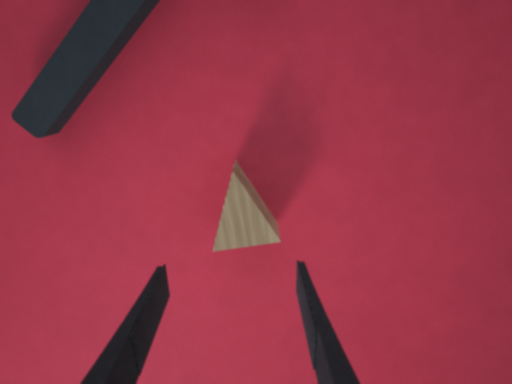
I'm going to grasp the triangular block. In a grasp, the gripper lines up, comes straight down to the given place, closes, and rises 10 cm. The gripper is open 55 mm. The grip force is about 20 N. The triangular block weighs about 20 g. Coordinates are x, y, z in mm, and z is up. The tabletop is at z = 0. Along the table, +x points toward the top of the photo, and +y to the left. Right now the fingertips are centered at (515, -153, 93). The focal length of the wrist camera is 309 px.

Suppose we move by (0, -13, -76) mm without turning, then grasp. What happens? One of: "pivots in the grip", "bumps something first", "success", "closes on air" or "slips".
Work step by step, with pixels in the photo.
Open fingertips: (216, 209) and (299, 207)
Their height above the table: 18 mm
Way in: clear.
The fingers overlap it by 12 mm from their tips.
Width at the pads: 33 mm
Once gripped, the pads press on it about 25° from head-on.
Weight: about 20 g
Center of mass: (242, 213), 4 mm horizontally from the middle of where it's gripped
The pads can hold that.
Answer: success

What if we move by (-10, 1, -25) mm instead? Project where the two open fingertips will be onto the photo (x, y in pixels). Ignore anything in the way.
(180, 266) and (286, 263)

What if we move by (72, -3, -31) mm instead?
(176, 100) and (300, 97)

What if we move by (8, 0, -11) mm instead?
(172, 250) and (293, 247)

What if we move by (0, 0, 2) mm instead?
(166, 283) and (297, 279)

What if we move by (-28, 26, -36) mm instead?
(142, 283) and (240, 280)

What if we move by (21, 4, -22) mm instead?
(167, 214) and (284, 211)

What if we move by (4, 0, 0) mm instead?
(167, 272) and (296, 268)

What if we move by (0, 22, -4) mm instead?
(120, 274) and (246, 270)
